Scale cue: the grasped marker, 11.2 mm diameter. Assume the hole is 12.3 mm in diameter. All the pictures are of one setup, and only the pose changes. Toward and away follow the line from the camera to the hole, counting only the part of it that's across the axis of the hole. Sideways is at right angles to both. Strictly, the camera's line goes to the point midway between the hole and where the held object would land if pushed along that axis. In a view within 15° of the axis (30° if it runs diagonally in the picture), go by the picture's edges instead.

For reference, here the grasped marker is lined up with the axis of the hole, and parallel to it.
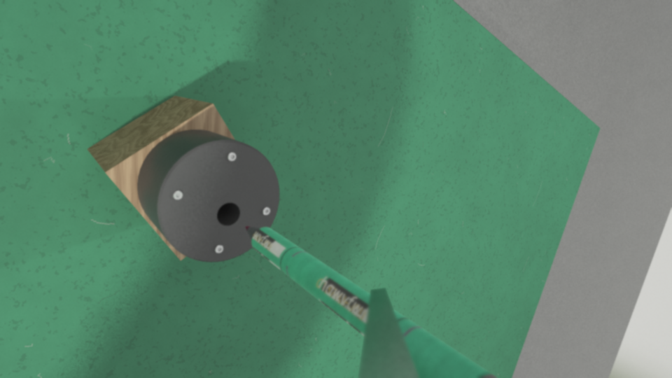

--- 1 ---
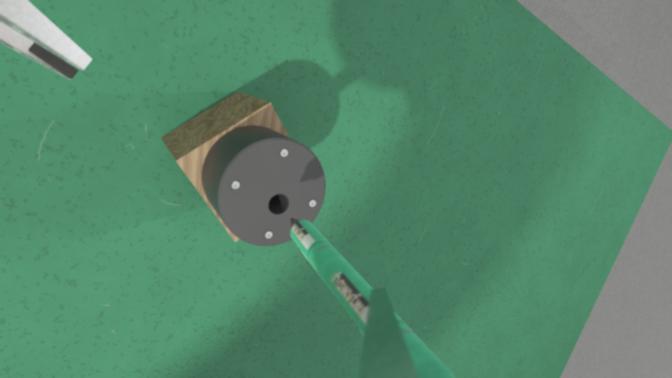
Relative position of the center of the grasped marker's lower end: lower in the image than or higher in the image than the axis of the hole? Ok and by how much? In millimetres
Higher, 3 mm

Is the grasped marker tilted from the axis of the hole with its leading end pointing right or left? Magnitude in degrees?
Right, 6.3 degrees
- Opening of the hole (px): (278, 204)

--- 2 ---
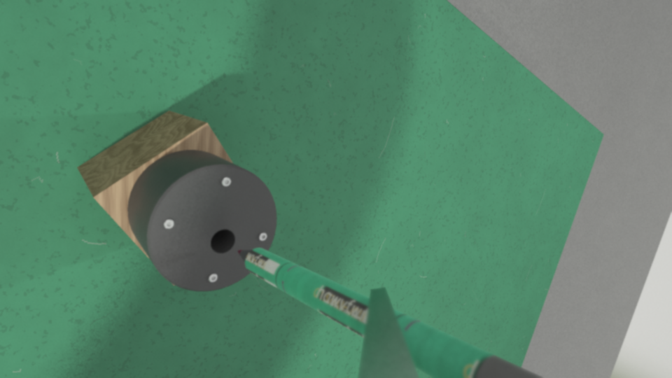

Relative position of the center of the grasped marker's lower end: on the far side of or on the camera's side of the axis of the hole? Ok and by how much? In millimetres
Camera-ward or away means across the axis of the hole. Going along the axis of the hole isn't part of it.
Far side, 3 mm

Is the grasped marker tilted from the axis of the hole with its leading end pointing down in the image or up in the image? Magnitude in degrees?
Down, 6.5 degrees
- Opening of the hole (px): (223, 241)

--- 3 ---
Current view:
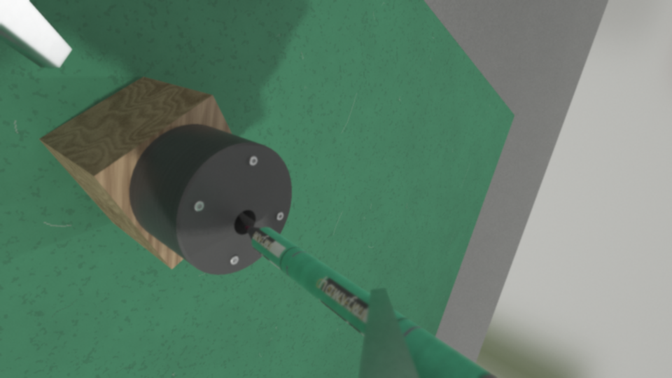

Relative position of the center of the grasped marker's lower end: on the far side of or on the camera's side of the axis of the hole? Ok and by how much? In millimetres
Far side, 2 mm
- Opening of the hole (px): (245, 222)

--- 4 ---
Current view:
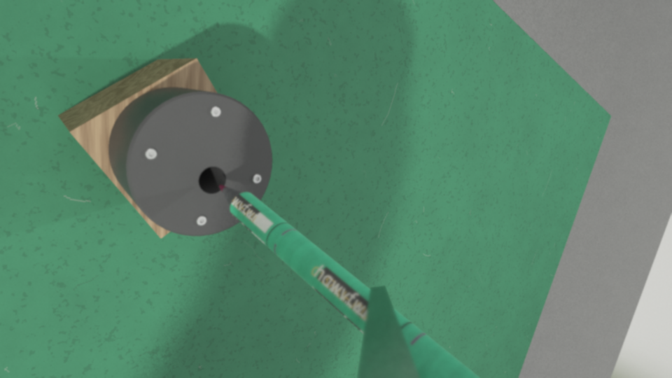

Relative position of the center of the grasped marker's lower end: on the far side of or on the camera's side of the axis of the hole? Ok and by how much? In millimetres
Far side, 1 mm

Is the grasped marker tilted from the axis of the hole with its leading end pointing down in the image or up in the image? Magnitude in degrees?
Up, 6.0 degrees
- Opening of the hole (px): (212, 180)

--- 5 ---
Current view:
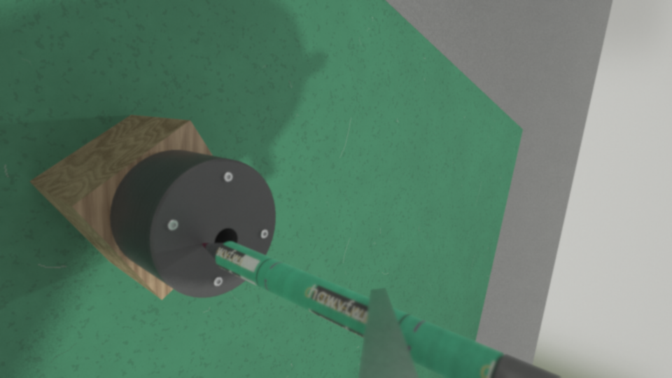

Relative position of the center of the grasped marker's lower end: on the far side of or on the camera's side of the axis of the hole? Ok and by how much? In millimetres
Camera's side, 10 mm
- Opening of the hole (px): (226, 241)

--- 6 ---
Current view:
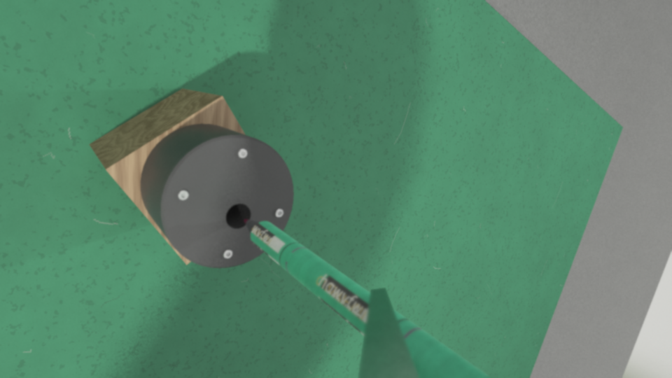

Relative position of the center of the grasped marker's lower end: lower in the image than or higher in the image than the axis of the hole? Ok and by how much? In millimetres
Lower, 2 mm

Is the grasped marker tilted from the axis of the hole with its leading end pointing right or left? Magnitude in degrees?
Left, 1.5 degrees
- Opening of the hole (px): (238, 216)

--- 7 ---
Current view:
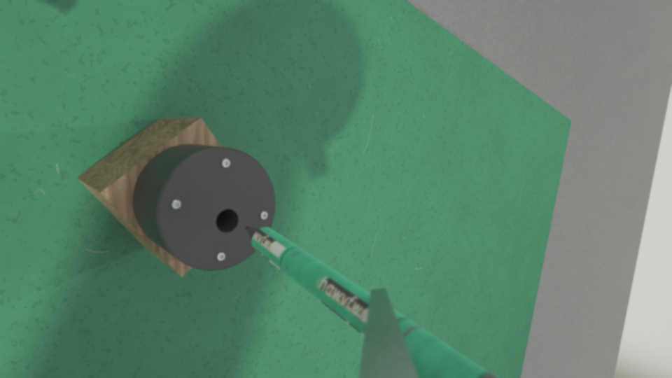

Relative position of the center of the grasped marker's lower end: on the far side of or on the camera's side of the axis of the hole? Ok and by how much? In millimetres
Camera's side, 2 mm

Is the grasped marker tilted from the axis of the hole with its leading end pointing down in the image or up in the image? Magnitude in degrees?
Up, 7.0 degrees
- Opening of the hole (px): (227, 220)
